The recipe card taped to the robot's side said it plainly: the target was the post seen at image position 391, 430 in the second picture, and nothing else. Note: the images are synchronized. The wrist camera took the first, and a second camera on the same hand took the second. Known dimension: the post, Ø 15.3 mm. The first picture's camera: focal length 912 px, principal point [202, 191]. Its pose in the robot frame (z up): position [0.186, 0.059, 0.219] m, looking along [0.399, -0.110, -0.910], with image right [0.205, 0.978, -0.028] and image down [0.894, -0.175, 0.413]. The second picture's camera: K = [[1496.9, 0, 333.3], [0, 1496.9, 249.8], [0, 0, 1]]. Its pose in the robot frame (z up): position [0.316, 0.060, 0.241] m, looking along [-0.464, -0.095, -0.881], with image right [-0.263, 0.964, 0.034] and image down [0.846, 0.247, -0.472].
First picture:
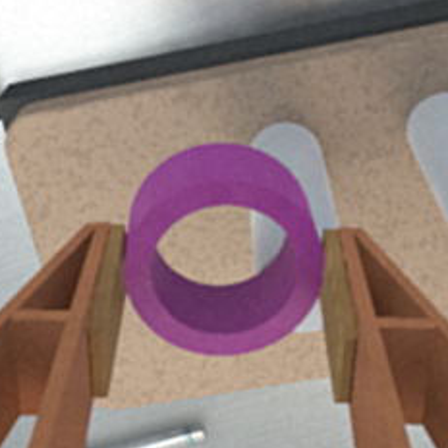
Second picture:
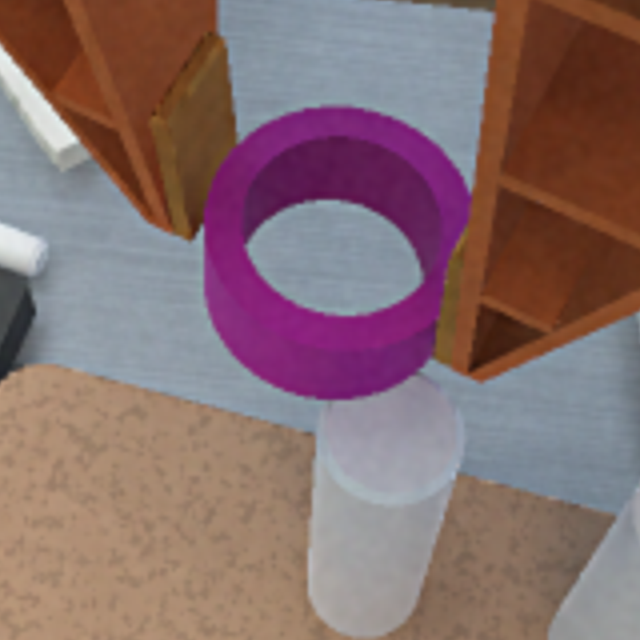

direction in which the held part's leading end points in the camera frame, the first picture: [-0.03, -0.42, 0.91]
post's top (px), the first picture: [304, 293]
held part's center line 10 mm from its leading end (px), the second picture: [339, 239]
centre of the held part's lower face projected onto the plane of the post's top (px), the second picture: [330, 285]
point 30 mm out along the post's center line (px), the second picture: [415, 301]
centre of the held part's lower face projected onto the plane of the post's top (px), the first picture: [219, 224]
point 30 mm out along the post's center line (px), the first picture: [321, 417]
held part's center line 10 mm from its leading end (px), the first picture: [223, 259]

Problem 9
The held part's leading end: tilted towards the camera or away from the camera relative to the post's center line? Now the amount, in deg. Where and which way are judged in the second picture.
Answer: 1° away
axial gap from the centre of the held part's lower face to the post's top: 0.09 cm
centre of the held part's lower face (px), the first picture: [219, 226]

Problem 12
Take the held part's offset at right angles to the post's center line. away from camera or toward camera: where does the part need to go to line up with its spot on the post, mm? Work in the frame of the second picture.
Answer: toward camera, 15.6 mm

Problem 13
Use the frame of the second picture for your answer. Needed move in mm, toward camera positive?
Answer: 15.6 mm
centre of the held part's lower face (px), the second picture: [330, 282]

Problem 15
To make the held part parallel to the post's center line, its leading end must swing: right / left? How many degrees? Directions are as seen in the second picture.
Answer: 3° right

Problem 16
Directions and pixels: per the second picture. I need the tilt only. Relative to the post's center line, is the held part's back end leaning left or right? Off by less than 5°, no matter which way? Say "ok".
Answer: ok
